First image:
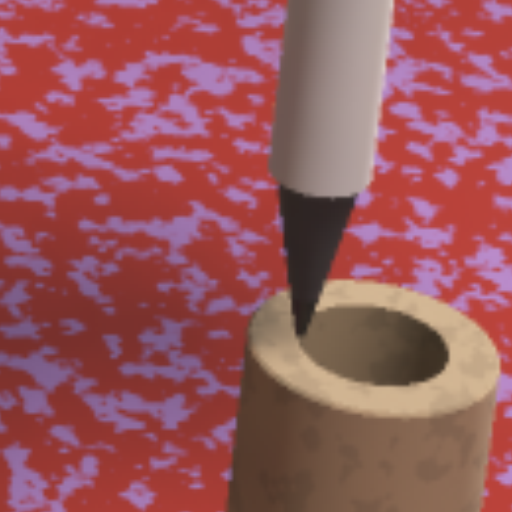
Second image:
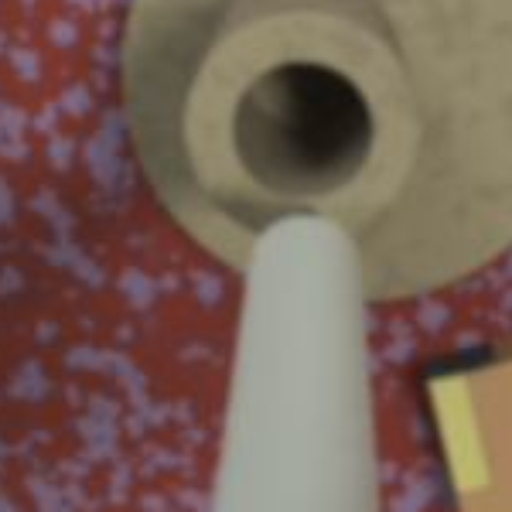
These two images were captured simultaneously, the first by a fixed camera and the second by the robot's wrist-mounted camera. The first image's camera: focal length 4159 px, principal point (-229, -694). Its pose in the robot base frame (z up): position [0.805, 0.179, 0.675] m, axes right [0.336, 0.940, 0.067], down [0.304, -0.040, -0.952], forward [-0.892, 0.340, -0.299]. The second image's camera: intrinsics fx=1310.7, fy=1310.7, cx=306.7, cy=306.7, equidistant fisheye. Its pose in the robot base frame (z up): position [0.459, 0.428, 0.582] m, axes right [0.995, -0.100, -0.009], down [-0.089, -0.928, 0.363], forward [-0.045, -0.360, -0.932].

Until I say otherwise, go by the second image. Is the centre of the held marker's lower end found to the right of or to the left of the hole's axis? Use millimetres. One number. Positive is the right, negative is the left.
+0.9
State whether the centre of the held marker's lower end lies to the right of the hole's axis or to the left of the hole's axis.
Right
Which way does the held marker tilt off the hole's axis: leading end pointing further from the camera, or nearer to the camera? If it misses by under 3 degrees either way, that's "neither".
neither
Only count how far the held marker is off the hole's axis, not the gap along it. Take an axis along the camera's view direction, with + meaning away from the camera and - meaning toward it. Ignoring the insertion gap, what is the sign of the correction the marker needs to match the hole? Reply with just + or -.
-
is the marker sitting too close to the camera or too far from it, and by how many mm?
too far from the camera, 9.0 mm
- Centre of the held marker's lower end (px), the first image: (300, 334)
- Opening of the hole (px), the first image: (373, 344)
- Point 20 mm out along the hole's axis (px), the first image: (393, 183)
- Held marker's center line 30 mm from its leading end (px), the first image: (329, 88)
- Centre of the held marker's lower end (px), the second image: (306, 210)
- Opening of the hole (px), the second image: (302, 130)
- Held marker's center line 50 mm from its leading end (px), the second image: (300, 390)
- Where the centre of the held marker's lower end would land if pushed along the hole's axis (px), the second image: (306, 204)
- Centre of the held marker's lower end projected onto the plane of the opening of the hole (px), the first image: (297, 353)
